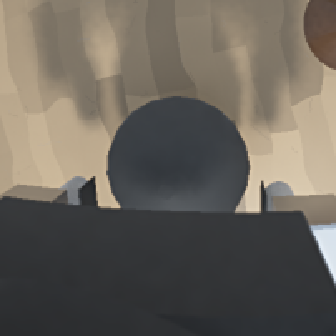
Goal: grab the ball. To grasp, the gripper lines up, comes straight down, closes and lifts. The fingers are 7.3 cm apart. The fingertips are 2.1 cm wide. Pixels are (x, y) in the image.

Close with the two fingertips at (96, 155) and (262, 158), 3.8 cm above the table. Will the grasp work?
Yes.
